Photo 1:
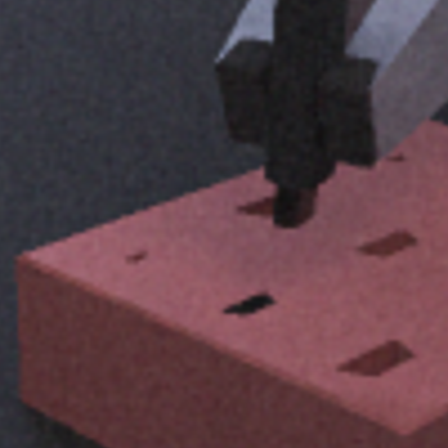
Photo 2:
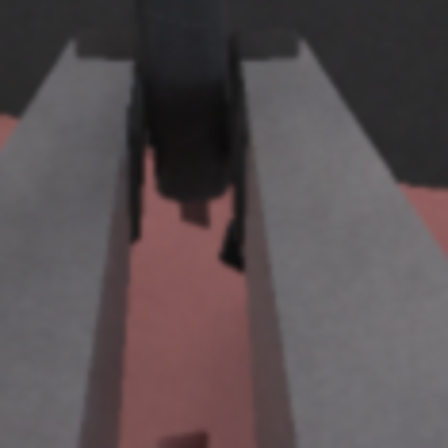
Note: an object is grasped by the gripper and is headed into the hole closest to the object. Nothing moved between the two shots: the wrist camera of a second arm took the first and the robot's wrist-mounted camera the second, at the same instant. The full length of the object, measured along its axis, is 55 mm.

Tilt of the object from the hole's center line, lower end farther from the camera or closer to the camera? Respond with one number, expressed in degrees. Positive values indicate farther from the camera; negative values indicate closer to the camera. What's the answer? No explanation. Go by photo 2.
-1
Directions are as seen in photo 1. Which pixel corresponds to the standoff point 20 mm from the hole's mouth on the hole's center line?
[255, 183]
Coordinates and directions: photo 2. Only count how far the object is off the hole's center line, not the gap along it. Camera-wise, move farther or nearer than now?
Farther
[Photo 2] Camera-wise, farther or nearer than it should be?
Nearer
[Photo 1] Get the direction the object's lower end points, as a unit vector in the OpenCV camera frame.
[0.02, 0.85, 0.53]
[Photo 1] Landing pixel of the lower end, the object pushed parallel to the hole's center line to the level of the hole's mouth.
[292, 307]
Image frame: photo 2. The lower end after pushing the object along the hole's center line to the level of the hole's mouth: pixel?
[194, 260]
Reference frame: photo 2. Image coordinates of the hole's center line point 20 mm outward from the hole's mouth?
[244, 154]
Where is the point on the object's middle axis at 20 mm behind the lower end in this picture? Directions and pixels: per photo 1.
[305, 92]
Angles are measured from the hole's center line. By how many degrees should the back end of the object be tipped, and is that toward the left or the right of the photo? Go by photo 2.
3°, toward the right.
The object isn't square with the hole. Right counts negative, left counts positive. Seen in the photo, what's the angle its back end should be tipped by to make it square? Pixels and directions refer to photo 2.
-3°
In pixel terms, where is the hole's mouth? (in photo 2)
[239, 242]
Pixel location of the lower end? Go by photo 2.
[195, 200]
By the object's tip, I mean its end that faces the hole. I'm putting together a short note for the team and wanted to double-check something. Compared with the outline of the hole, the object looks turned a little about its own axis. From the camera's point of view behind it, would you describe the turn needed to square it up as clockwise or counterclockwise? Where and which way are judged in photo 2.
Clockwise
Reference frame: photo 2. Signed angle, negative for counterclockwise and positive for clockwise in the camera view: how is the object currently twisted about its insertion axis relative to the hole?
-14°
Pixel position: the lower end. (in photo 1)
[296, 219]
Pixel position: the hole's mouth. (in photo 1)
[251, 305]
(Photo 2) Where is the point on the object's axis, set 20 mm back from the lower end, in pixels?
[187, 95]
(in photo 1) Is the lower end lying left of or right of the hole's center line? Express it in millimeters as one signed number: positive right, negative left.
+6
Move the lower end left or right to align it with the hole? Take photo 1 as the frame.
Left
